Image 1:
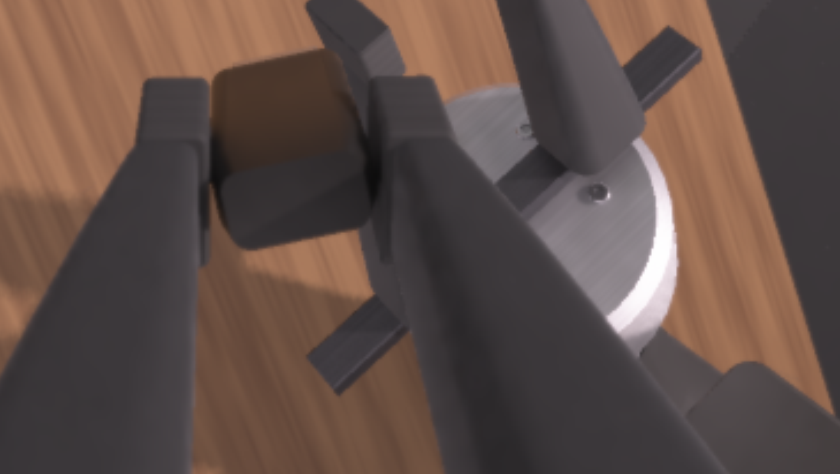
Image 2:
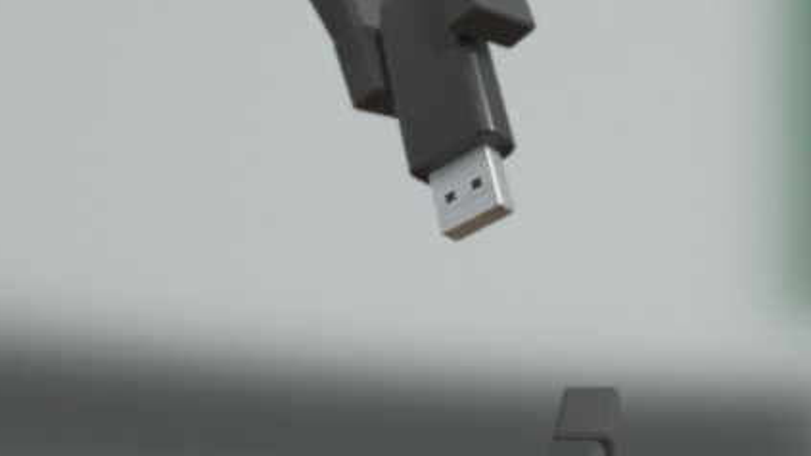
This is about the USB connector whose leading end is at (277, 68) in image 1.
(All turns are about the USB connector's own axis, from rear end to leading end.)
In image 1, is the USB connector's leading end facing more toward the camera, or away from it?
Away
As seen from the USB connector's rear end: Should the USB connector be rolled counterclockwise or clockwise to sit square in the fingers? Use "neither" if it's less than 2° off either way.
Clockwise
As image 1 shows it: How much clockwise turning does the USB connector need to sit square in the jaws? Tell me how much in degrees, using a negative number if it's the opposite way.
+12
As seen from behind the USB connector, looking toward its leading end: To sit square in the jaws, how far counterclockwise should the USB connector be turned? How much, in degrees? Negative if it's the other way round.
-12
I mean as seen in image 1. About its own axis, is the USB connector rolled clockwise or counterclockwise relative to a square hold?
Counterclockwise
